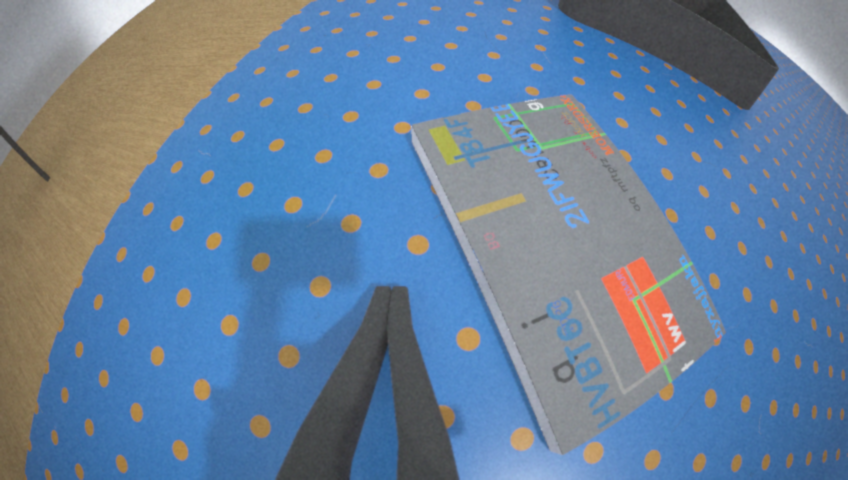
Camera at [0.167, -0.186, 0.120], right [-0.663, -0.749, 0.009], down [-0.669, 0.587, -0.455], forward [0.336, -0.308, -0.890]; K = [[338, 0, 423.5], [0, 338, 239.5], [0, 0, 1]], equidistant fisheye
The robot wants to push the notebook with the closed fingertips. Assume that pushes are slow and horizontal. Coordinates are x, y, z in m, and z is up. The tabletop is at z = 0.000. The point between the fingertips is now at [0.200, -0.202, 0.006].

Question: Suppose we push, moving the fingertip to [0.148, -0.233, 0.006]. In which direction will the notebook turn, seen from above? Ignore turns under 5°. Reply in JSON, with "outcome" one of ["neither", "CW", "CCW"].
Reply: {"outcome": "CCW"}

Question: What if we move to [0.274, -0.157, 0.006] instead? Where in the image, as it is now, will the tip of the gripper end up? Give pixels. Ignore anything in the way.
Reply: [210, 233]

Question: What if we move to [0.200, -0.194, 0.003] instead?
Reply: [376, 315]
